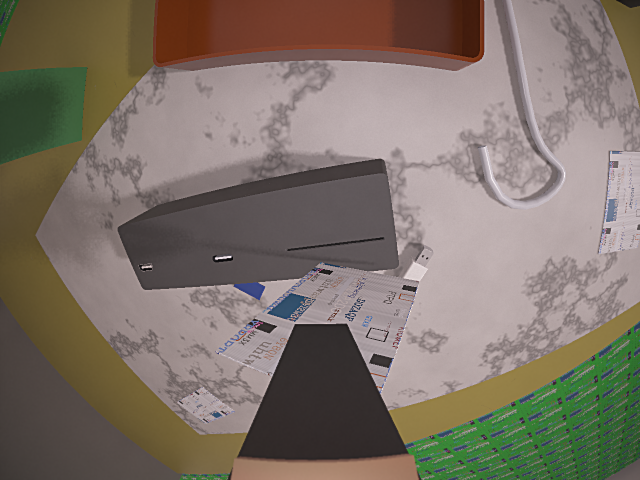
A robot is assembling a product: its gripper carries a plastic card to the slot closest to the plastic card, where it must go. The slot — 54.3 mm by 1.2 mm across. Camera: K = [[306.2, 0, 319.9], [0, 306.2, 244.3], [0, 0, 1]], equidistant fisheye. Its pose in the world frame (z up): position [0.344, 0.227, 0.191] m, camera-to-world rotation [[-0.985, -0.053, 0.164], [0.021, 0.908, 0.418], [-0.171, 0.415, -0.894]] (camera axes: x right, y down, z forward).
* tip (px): [368, 272]
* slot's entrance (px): [333, 244]
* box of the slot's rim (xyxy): [288, 237, 381, 251]
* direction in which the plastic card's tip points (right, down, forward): [0.41, -0.30, 0.86]
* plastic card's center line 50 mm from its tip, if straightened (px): [363, 336]
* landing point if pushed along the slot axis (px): [369, 263]
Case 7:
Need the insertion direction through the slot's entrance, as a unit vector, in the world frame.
[0.00, 0.00, -1.00]
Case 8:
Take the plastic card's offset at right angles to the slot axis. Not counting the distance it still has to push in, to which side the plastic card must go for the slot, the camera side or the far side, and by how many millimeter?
To the camera side, 7 mm.
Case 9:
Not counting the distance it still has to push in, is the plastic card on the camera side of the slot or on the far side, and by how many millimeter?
On the far side, 7 mm.
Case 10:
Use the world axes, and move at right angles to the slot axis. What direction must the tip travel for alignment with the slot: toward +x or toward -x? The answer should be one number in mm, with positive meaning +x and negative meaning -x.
20
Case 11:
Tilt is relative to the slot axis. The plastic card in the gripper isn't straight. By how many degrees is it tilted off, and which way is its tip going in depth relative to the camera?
4°, tip away from the camera
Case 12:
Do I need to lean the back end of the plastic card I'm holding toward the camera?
No.
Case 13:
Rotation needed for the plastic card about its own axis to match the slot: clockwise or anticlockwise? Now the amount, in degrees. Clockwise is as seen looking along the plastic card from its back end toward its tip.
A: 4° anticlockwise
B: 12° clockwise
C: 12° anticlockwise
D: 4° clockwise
C
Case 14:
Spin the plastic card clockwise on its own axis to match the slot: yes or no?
no
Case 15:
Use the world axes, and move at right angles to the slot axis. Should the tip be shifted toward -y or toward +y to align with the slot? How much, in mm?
-y, 10 mm
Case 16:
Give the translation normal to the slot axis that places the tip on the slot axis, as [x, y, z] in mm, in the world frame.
[19.7, -9.9, 0.0]
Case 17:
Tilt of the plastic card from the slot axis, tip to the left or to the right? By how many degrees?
right, 15°
